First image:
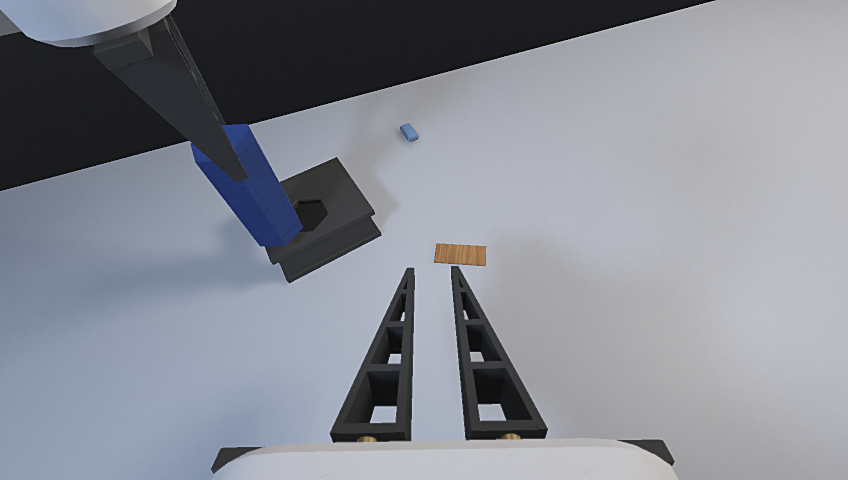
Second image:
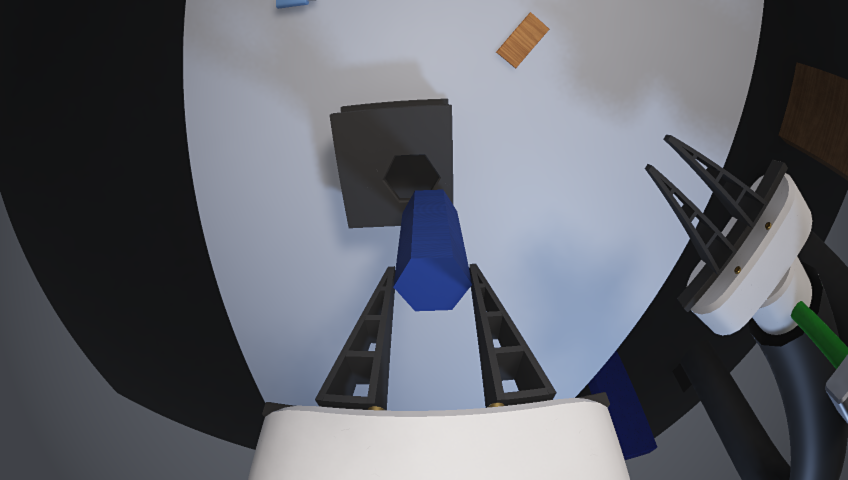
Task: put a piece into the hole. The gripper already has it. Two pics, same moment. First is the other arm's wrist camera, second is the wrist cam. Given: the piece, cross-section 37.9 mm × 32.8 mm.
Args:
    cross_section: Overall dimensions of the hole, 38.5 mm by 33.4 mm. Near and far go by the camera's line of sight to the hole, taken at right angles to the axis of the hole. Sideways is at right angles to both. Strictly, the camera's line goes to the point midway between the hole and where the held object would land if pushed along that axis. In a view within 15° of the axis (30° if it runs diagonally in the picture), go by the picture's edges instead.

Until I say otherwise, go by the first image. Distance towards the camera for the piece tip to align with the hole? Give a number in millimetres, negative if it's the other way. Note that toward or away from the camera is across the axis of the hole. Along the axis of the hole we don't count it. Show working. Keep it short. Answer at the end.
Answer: The first image: tip at (278, 228), hole at (304, 215)
The second image: tip at (429, 212), hole at (411, 179)
Let g be the gap along the axis, d the offset away from the first image's camera, and s the offset to the right in the first image
s ≈ -21.9 mm
In the first image it looks -0.4 mm out along the axis: 0.72 g + 0.7 d + 0.04 s = -0.4
In the second image it looks 14.7 mm across the axis (right is positive): -0.97 d - 0.23 s = 14.7
Solving: g = 10.3 mm, d = -10.0 mm
Answer: -10.0
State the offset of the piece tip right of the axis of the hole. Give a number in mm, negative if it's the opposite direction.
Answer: -21.9
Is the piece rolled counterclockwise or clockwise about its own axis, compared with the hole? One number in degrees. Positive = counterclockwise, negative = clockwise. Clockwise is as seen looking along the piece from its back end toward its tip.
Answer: -1
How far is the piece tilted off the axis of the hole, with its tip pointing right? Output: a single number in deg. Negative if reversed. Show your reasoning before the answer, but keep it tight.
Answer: Tip at (278, 228)
30 mm back along its center line: (261, 201)
If it were straight, that would be at (259, 201)
The difference has a component of 1.4 px right
At about 1.55 px/mm, that's 1.4 / 1.55 = 0.9 mm
Its back end leans asin(0.9 / 30) = 2° that way, so its tip points left
Answer: -2
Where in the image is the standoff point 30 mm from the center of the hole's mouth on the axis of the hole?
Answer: (289, 189)
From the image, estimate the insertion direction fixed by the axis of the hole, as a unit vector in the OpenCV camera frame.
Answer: [0.08, 0.58, 0.81]
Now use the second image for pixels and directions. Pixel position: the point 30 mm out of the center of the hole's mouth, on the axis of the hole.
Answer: (409, 197)
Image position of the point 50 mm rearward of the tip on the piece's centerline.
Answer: (431, 252)
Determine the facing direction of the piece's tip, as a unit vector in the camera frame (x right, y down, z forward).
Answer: [0.00, -0.52, 0.85]
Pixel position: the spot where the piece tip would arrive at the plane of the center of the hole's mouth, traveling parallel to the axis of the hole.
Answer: (429, 205)
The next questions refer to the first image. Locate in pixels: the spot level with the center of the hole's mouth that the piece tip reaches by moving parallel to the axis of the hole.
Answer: (284, 236)
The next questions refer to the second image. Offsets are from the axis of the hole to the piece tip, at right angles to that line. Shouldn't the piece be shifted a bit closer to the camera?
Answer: Yes
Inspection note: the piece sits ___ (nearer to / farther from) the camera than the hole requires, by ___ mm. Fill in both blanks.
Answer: Farther from, 20.1 mm
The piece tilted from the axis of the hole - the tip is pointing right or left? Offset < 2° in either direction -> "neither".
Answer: neither
